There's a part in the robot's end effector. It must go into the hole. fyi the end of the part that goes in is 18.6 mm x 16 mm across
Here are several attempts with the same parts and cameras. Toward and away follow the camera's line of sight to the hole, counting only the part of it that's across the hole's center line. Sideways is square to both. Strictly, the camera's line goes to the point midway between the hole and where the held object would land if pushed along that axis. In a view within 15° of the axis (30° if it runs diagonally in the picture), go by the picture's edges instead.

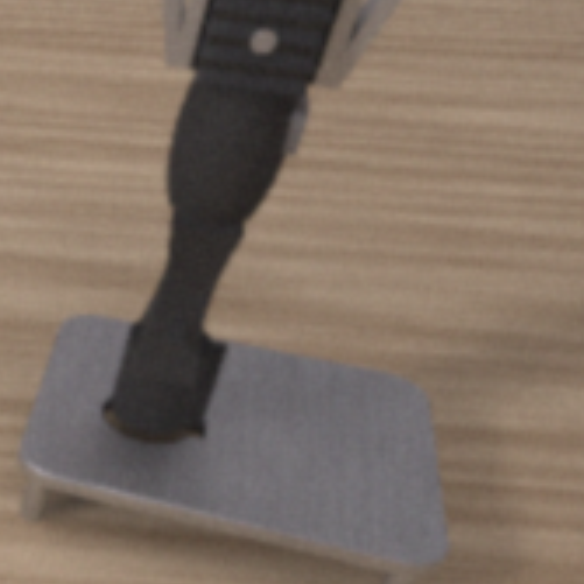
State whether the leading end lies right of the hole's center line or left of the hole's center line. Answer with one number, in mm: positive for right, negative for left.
0.0
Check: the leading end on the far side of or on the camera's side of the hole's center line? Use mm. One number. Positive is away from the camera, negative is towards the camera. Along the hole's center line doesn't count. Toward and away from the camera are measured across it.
0.0
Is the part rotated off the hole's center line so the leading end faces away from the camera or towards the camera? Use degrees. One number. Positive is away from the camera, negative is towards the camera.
0.0
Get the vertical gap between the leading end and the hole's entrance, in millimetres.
1.5

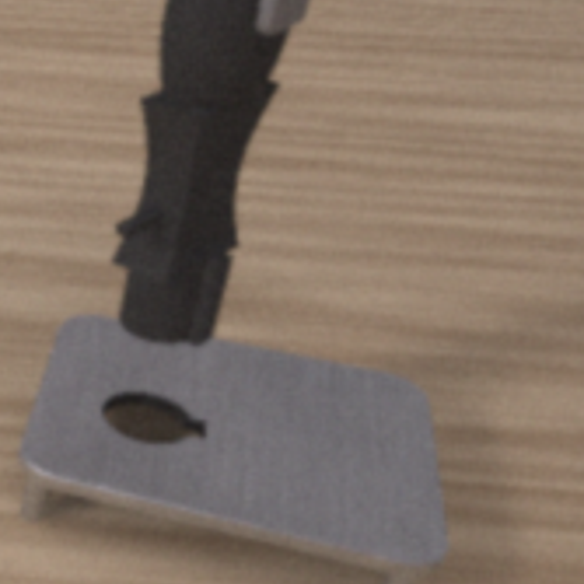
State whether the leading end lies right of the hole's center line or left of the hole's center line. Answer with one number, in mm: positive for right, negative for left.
-2.8
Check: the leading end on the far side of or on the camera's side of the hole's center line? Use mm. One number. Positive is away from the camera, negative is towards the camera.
2.5
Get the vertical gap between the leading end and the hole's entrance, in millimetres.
20.9

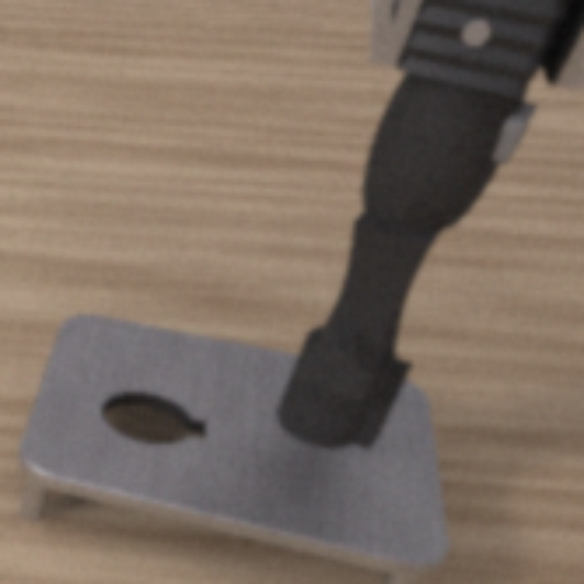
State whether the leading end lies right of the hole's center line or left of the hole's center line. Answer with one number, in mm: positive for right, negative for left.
31.0
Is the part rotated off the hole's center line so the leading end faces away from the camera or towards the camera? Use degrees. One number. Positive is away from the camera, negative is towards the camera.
0.4
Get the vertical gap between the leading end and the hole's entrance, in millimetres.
5.9

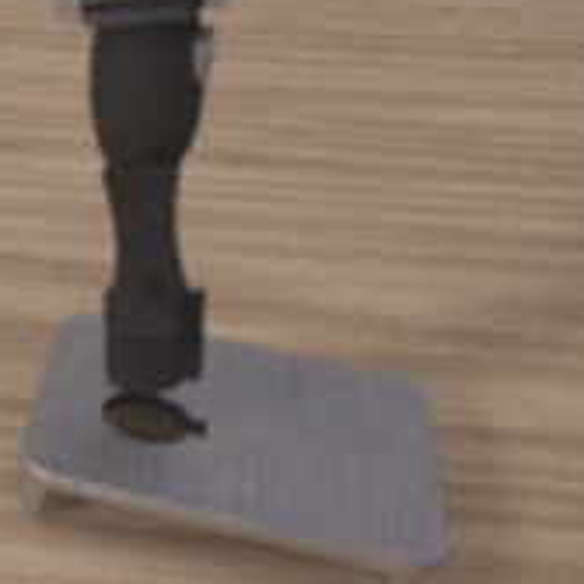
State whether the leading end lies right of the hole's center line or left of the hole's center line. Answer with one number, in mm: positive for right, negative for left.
-2.4
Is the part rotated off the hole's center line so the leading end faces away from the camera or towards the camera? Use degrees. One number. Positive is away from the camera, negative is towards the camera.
-1.0
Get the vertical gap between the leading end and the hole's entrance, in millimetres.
10.7

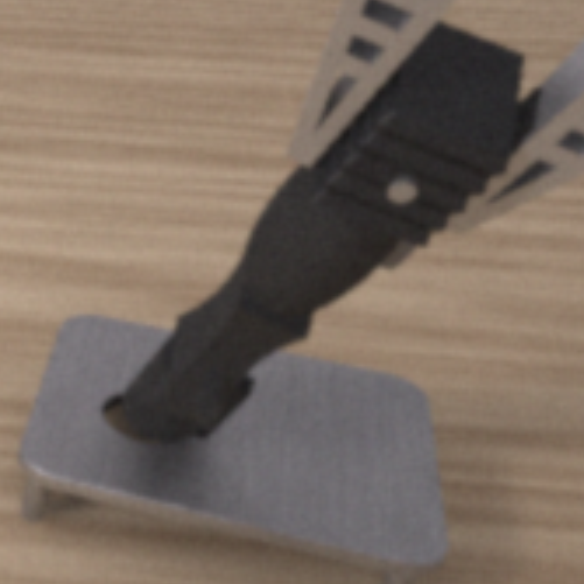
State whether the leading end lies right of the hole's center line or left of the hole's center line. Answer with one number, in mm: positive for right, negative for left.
1.7
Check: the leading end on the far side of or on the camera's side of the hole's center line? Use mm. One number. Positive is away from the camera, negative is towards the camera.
-2.1
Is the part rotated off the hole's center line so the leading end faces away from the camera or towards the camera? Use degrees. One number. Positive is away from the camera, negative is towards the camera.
18.7
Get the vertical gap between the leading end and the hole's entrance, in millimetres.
3.4

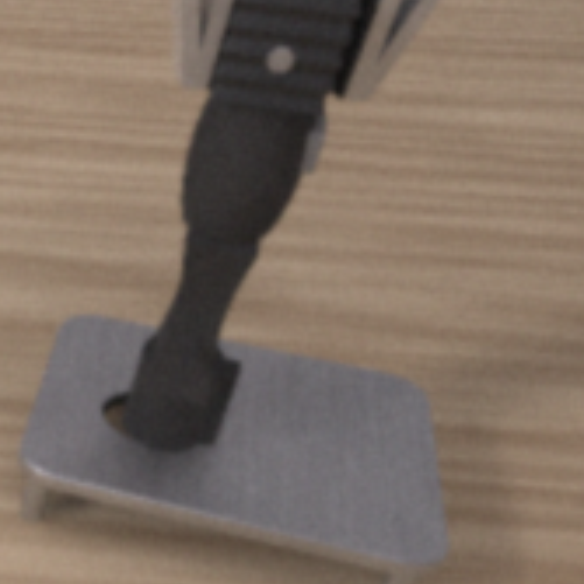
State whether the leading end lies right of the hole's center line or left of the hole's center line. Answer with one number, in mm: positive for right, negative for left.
3.4
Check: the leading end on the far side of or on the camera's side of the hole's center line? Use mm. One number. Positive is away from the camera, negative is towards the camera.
-3.2
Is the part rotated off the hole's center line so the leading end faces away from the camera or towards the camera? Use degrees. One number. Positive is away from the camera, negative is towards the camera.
0.0
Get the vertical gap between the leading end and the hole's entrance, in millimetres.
0.2

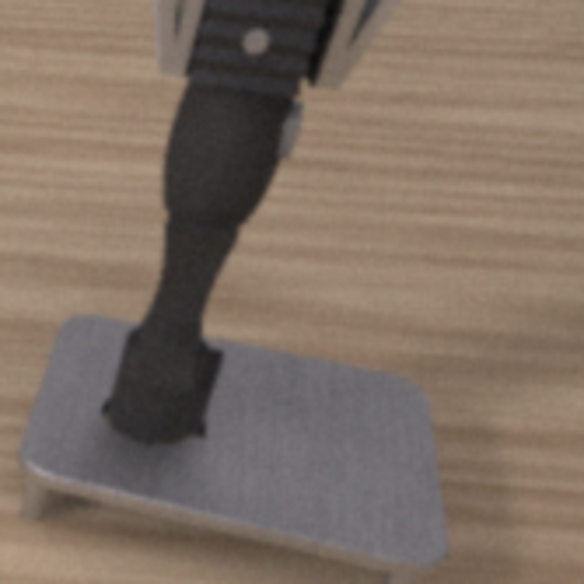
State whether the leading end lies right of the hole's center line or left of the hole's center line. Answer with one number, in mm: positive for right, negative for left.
0.0
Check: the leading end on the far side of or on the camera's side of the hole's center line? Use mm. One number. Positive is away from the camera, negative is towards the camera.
-1.9
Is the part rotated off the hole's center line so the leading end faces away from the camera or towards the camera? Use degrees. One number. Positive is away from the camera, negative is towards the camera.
-2.3
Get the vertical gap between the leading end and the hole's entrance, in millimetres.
0.5

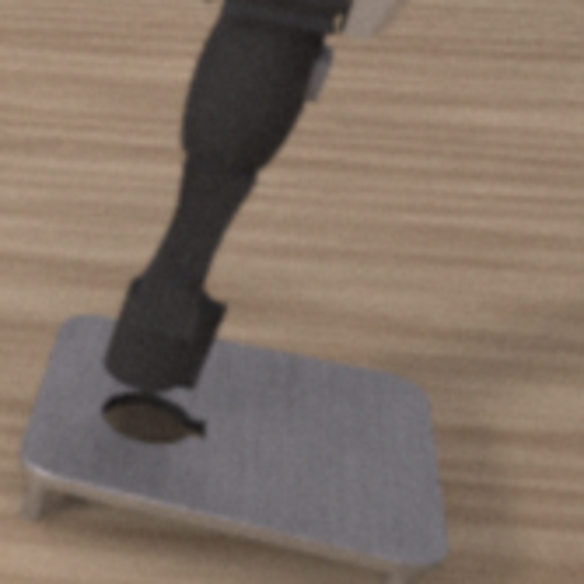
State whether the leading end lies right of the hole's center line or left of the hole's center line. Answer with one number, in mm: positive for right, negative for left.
-3.6
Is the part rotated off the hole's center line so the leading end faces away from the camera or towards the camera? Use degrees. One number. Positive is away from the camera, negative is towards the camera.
-2.7
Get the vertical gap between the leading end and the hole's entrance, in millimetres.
10.6
